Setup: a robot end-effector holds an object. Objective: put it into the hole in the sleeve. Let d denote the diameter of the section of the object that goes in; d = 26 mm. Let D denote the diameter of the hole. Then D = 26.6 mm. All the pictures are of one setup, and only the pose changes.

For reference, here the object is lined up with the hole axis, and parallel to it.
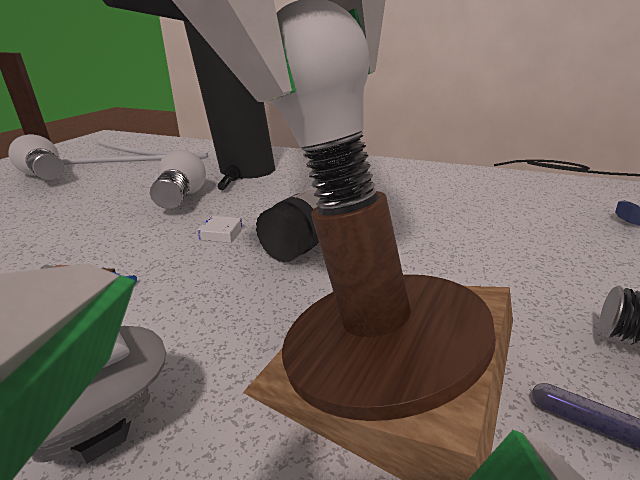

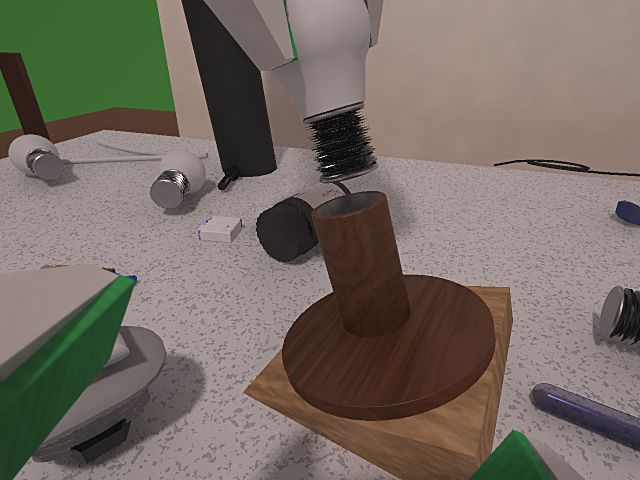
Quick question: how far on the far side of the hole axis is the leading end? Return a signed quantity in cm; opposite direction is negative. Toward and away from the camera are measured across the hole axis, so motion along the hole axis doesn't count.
0.1

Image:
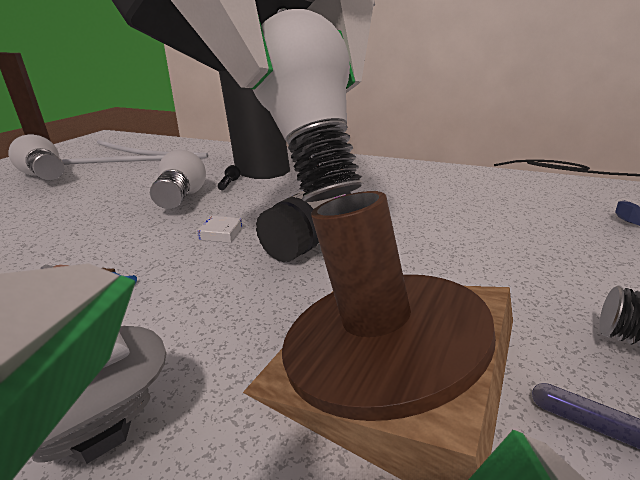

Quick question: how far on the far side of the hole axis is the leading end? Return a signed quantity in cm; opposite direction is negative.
-0.5

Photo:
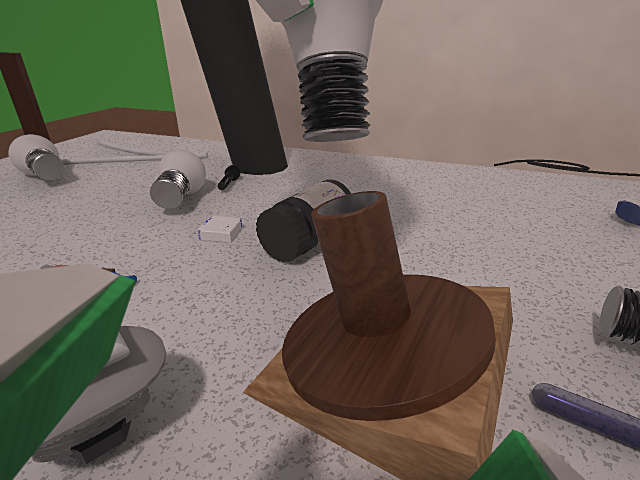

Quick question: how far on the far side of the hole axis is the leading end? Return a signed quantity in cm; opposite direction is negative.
-0.9

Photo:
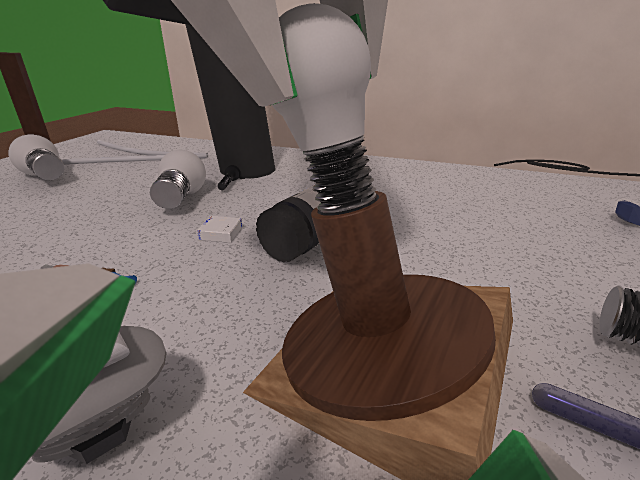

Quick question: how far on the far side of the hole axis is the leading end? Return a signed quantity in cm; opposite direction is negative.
0.0

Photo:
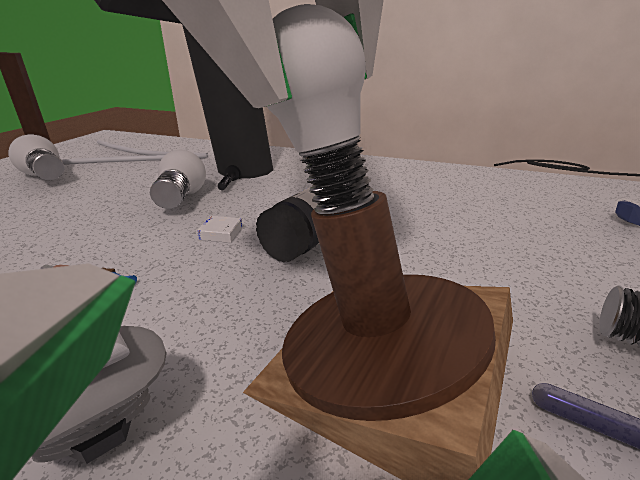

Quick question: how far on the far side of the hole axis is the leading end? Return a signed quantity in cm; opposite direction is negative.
-0.2

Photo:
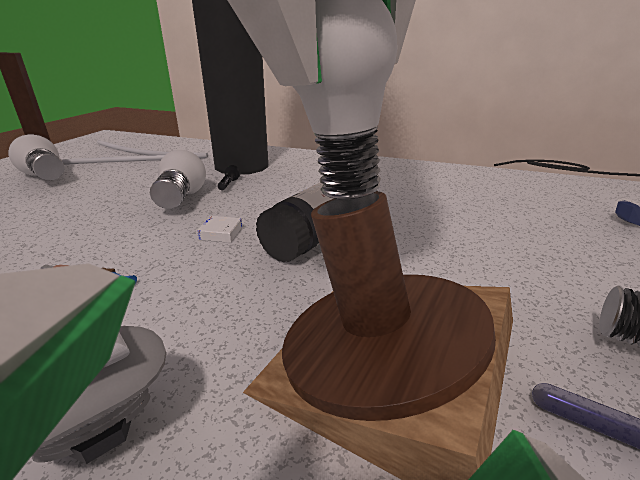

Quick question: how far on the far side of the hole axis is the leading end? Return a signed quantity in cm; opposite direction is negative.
0.4

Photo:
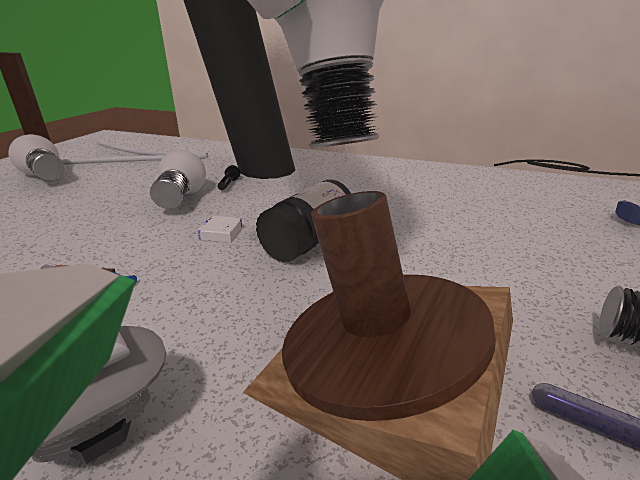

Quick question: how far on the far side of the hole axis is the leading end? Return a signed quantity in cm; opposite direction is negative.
-1.6
